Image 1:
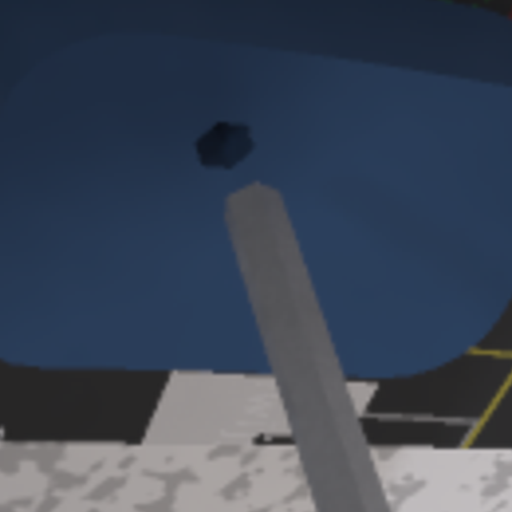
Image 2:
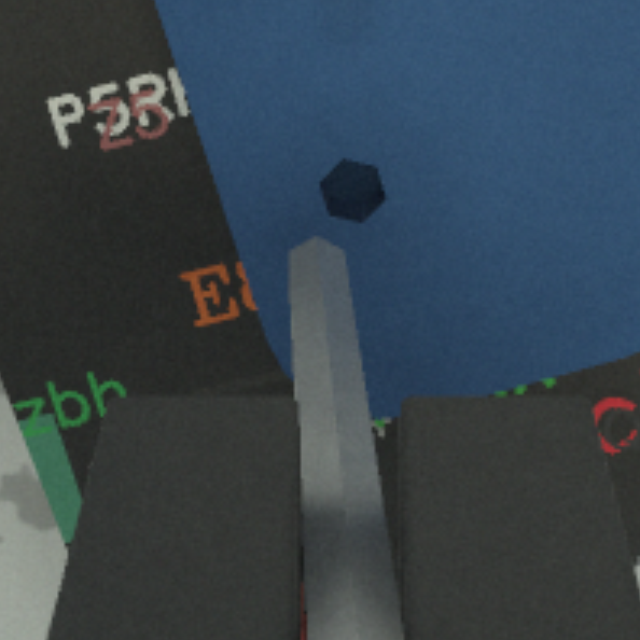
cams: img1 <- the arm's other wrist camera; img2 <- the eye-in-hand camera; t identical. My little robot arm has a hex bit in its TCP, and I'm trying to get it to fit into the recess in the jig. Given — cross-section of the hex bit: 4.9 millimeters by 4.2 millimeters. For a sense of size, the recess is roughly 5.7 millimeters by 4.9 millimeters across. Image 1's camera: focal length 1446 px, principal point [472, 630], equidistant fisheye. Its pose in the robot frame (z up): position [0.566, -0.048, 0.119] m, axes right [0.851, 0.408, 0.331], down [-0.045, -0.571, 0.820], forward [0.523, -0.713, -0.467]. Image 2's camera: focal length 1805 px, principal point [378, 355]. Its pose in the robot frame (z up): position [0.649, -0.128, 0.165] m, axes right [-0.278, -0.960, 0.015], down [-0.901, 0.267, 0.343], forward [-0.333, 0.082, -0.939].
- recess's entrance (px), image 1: [224, 145]
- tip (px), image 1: [251, 202]
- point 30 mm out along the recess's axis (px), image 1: [316, 394]
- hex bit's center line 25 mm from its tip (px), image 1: [331, 446]
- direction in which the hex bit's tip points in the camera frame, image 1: [-0.31, -0.85, 0.43]
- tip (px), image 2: [316, 265]
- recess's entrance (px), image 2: [352, 191]
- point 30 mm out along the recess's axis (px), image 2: [353, 307]
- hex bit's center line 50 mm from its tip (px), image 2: [344, 550]
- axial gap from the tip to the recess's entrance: 12.1 mm
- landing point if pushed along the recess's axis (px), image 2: [318, 222]
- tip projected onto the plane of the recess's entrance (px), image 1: [218, 113]
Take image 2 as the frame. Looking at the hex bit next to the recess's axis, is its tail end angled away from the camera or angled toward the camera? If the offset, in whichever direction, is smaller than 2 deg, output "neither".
neither
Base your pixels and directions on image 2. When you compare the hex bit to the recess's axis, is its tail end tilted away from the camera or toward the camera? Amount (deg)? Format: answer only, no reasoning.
toward, 1 deg
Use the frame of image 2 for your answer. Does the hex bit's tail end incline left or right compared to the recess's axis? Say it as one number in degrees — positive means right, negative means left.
3
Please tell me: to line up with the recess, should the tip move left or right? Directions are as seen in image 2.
right
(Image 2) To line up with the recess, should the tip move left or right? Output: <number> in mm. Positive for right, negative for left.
2.7
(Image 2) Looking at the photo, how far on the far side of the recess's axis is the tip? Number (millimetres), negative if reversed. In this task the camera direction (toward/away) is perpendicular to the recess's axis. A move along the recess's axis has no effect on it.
2.7
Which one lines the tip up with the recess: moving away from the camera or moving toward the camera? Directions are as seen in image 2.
toward
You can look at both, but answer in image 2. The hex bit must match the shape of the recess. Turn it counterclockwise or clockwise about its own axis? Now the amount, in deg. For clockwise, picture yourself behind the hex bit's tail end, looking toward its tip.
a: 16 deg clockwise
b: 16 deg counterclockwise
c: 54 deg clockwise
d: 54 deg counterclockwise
b
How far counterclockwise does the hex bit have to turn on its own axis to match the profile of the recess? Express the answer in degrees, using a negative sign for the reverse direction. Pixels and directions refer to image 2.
16
